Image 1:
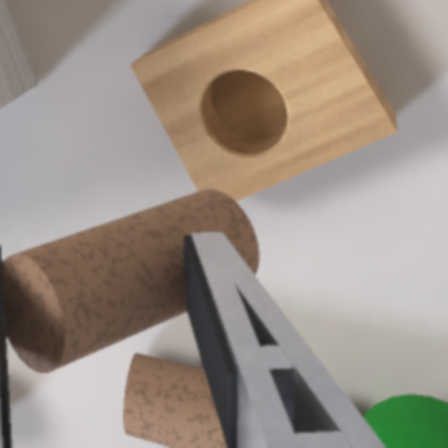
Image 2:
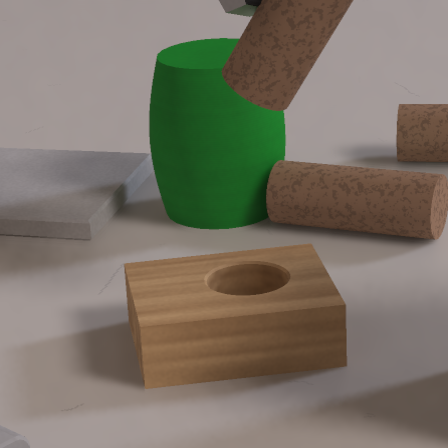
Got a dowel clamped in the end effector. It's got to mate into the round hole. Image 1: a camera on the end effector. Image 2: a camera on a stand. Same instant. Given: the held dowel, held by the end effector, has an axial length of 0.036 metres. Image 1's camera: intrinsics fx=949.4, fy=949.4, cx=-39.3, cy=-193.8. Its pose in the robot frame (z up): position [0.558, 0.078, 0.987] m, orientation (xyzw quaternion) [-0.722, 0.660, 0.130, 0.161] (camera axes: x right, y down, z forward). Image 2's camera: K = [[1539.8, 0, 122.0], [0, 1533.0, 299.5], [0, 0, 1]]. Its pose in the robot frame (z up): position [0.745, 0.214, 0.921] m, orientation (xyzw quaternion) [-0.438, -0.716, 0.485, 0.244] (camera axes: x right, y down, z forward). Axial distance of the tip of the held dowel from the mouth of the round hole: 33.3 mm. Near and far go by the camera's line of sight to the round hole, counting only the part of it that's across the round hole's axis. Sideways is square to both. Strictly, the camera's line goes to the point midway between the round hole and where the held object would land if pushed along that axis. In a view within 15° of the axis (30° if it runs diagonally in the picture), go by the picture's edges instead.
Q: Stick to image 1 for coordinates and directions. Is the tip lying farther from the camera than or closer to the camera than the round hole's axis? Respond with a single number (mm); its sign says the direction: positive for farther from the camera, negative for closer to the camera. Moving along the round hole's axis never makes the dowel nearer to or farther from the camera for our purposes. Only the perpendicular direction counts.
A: 9.2

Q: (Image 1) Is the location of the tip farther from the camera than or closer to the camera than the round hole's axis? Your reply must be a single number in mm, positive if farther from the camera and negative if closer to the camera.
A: 9.2

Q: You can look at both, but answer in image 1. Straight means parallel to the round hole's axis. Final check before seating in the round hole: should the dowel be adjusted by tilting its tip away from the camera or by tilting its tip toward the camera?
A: It should be adjusted by tilting its tip 16.9° away from the camera.

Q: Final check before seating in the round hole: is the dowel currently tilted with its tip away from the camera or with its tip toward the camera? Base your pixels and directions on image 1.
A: It is tilted with its tip 16.9° toward the camera.
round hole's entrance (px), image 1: (243, 112)
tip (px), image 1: (221, 238)
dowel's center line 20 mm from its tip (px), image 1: (122, 276)
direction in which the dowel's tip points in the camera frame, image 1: [0.82, 0.00, 0.57]
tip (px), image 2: (255, 87)
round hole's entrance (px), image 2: (247, 277)
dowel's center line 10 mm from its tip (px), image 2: (282, 42)
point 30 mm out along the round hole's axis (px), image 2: (239, 123)
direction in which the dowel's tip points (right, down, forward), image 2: [-0.43, 0.73, 0.53]
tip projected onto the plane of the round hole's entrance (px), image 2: (262, 255)
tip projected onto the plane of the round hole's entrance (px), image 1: (248, 172)
